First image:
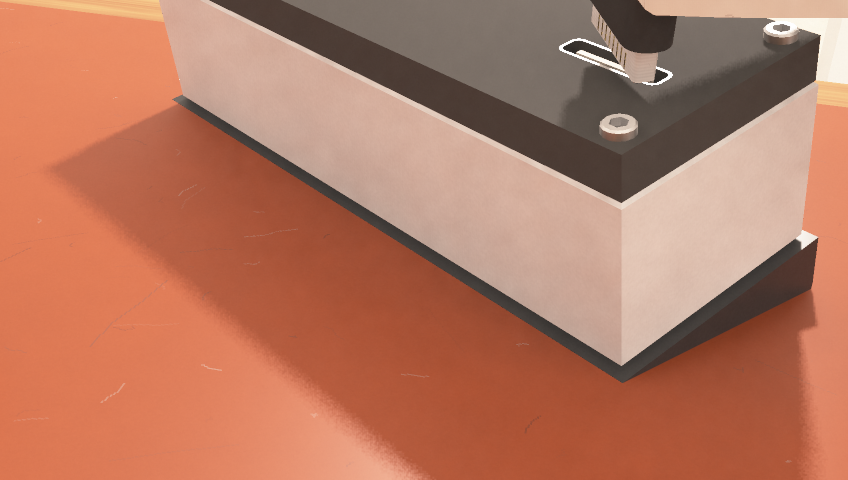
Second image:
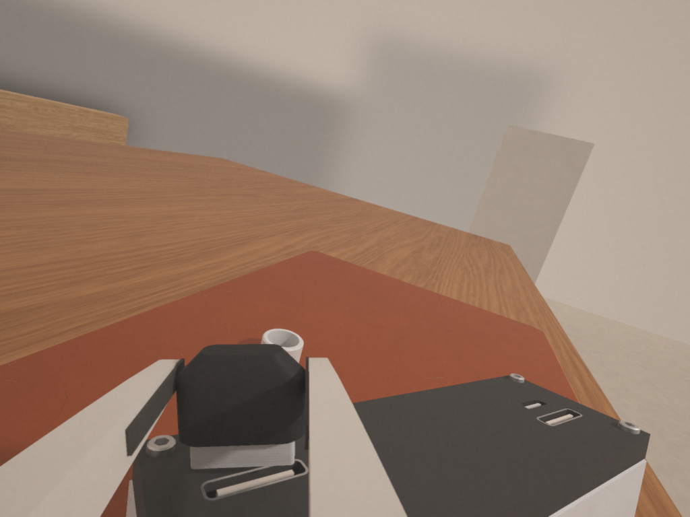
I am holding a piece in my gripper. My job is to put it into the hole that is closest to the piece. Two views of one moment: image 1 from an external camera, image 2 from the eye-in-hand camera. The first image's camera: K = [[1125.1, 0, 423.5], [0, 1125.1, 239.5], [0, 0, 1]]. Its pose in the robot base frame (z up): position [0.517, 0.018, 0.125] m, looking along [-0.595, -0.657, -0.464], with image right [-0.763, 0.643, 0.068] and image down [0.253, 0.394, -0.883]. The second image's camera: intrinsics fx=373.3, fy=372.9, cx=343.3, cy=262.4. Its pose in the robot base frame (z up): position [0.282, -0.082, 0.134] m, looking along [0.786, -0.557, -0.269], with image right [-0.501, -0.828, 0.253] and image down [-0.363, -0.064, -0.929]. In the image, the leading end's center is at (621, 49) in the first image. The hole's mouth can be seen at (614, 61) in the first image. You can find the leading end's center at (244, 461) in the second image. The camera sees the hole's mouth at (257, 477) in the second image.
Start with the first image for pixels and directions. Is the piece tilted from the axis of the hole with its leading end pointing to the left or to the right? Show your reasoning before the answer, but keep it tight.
Leading end at (621, 49)
10 mm back along its center line: (627, 4)
If it were straight, that would be at (621, 2)
The difference has a component of 5.7 px to the right
At about 5.36 px/mm, that's 5.7 / 5.36 = 1.1 mm
Its tail end leans asin(1.1 / 10) = 6° that way, so its leading end points to the left
So: left

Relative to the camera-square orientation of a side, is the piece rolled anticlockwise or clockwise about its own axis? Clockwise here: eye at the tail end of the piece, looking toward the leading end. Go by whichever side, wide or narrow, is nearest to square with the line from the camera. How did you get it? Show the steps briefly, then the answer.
Across its leading end, its midline runs from (610, 51) to (632, 48)
Square to the camera, that would run from (609, 48) to (633, 50)
So it's rolled about 24° anticlockwise
So: anticlockwise

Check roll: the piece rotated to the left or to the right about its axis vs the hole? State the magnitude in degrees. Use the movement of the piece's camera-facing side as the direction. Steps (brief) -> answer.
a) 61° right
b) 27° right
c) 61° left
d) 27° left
Across its leading end, its midline runs from (610, 51) to (632, 48)
Matched to the hole, that would run from (613, 53) to (629, 45)
So it's rolled about 27° to the left
So: d

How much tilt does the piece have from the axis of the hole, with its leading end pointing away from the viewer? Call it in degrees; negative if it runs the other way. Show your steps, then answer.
If it were straight, the piece would be seen about 63° from end-on
It's seen about 59° from end-on
Its tail end leans 63 - 59 = 4° toward the viewer, so its leading end points away from the viewer
So: 4

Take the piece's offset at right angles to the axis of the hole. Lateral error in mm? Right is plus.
1.5 mm

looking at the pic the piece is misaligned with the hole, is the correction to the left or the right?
to the left

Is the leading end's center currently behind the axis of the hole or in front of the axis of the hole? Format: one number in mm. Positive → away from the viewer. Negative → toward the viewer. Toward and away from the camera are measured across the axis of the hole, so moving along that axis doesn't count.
-3.4
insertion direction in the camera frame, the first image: [0.10, 0.81, 0.58]
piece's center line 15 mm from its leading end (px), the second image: (243, 404)
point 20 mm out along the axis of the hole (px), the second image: (267, 400)
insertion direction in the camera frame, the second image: [-0.14, 0.99, 0.09]
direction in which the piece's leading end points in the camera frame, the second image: [-0.03, 0.98, 0.17]
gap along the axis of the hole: 4.2 mm
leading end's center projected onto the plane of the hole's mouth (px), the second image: (242, 477)
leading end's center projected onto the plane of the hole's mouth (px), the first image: (621, 69)
